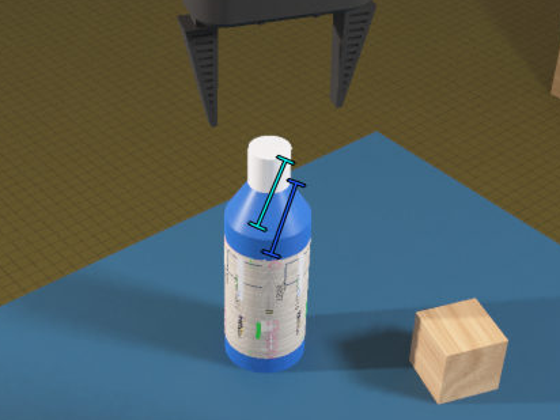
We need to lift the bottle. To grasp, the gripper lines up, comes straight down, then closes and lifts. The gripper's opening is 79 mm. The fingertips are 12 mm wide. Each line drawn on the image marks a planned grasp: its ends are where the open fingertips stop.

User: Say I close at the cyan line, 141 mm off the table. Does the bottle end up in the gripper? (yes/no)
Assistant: yes
